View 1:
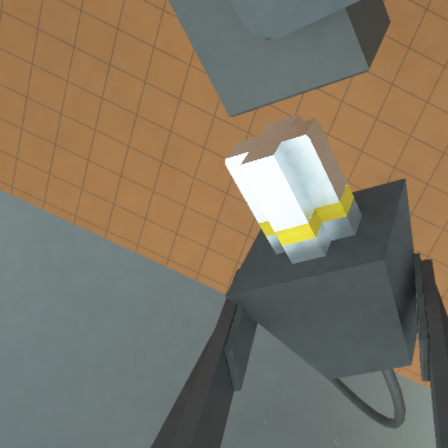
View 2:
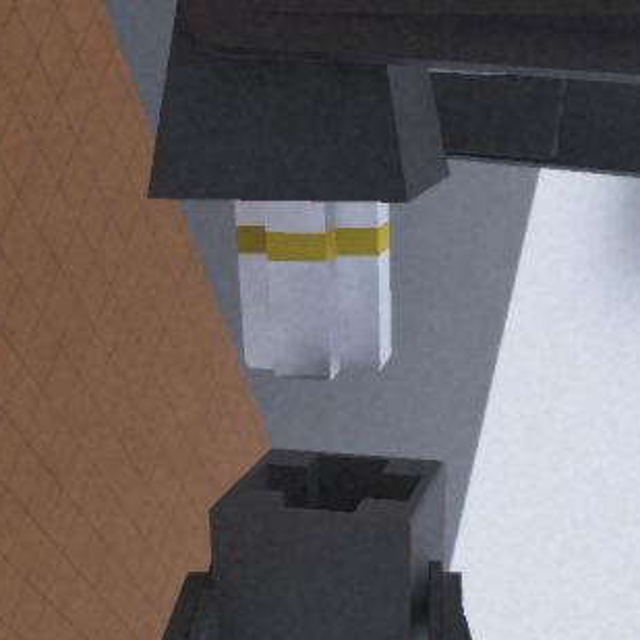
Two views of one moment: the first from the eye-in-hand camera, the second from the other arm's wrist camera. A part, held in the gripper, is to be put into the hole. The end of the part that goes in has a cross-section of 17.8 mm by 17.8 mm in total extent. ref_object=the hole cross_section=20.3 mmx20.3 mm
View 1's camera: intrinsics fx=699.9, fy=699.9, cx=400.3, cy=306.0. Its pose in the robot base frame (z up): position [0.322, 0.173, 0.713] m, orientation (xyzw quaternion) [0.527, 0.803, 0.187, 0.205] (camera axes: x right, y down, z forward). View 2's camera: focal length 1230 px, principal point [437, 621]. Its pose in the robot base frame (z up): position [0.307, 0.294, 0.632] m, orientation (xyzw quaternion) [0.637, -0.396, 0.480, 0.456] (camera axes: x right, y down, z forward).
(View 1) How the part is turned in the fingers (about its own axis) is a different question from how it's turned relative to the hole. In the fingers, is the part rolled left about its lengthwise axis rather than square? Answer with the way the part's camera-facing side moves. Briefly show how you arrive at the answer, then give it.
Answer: Across its tip, its midline runs from [231, 150] to [310, 126]
Square in the fingers, that would run from [229, 154] to [311, 122]
So it's rolled about 10° left
Final answer: Yes
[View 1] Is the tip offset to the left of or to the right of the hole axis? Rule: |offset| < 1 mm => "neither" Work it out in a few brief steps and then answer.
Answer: Tip at [270, 138], hole at [314, 69]
Gap along the axis ≈ 10.6 mm
Pushed straight in, it lands at [243, 85]
Its miss has a component of 71.5 px left
Scale that way ≈ 5.85 px/mm
Offset = 71.5 / 5.85 = 12.2 mm
Final answer: Left
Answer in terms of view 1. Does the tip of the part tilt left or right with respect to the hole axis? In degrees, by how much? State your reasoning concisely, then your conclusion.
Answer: Tip at [270, 138]
50 mm back along its center line: [370, 335]
If it were straight, that would be at [369, 338]
The difference has a component of 2.0 px right
At about 4.45 px/mm, that's 2.0 / 4.45 = 0.4 mm
Its rear end leans asin(0.4 / 50) = 0° that way
Final answer: 0°
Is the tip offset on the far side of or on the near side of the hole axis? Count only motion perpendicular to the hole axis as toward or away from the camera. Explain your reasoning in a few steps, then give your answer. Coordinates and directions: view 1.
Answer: View 1: tip at [270, 138], hole at [314, 69]
View 2: tip at [319, 363], hole at [334, 481]
Let g be the gap along the axis, d the offset away from view 1's camera, and s the offset to the right in view 1
s ≈ -12.2 mm
In view 1 it looks 7.9 mm out along the axis: 0.97 g - 0.22 d - 0.01 s = 7.9
In view 2 it looks -1.8 mm across the axis (right is positive): -0.8 d - 0.6 s = -1.8
Solving: g = 10.6 mm, d = 11.4 mm
Final answer: Far side
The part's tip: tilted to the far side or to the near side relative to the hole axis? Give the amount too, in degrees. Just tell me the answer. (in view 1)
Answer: 1° to the near side
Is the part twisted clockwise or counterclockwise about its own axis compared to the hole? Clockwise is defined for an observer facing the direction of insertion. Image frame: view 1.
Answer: Counterclockwise
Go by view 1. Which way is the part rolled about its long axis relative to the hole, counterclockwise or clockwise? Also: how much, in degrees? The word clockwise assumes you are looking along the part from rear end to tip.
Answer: 2° counterclockwise
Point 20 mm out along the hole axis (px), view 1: [360, 175]
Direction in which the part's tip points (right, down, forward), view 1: [-0.35, -0.75, -0.56]
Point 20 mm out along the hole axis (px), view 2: [332, 316]
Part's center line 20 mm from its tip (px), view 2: [312, 203]
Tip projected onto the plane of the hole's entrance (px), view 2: [320, 441]
